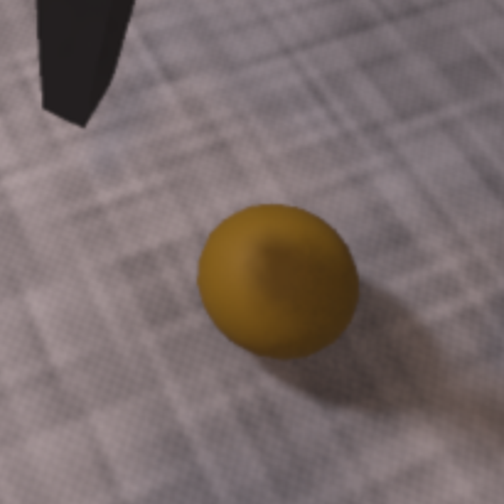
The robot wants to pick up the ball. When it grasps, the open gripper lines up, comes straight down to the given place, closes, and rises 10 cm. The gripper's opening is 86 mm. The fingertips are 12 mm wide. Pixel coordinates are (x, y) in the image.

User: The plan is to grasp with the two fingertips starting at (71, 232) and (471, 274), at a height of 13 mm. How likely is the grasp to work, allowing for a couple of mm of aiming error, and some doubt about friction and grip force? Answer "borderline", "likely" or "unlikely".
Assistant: likely
